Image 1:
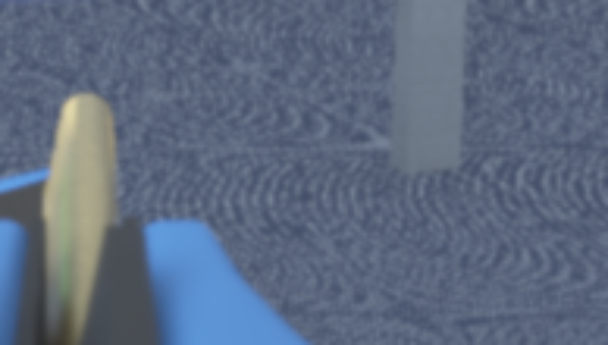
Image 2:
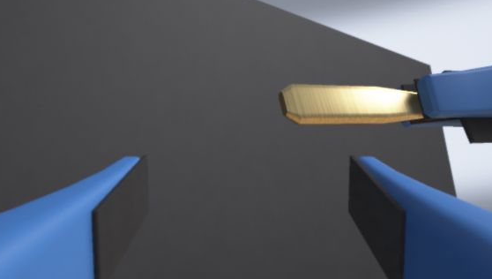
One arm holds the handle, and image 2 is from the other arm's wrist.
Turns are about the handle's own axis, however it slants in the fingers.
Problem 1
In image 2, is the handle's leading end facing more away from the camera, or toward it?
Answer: Toward
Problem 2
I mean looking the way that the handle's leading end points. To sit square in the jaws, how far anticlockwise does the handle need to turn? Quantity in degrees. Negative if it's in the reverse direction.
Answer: 12
